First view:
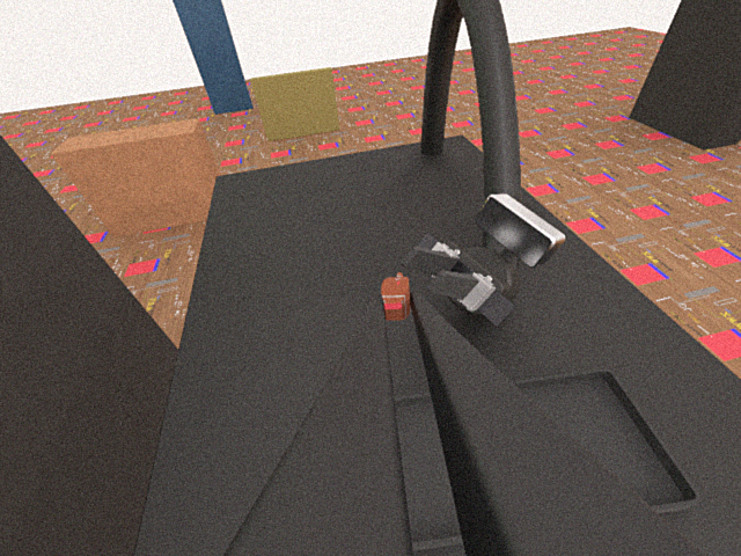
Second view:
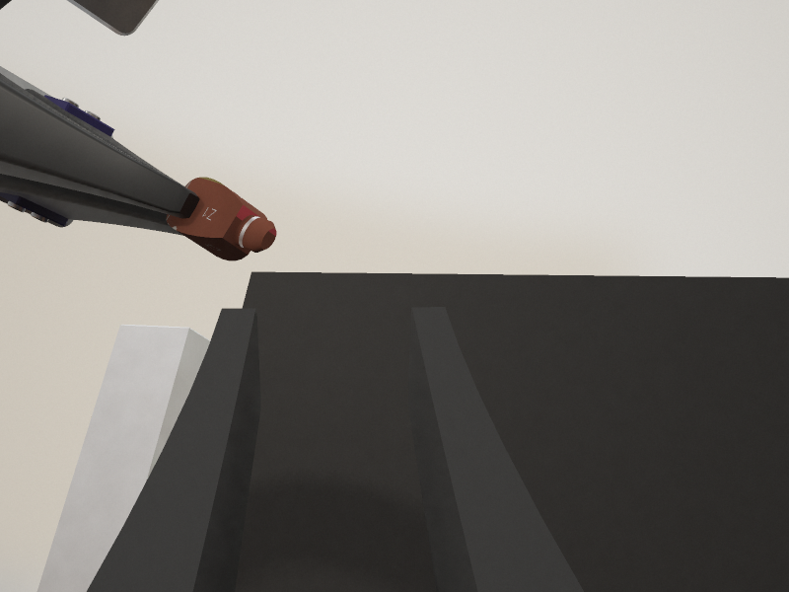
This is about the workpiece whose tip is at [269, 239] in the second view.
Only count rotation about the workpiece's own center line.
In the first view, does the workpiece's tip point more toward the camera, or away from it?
away

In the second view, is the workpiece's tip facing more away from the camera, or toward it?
toward

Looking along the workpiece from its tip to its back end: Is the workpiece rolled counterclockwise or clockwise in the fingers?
clockwise
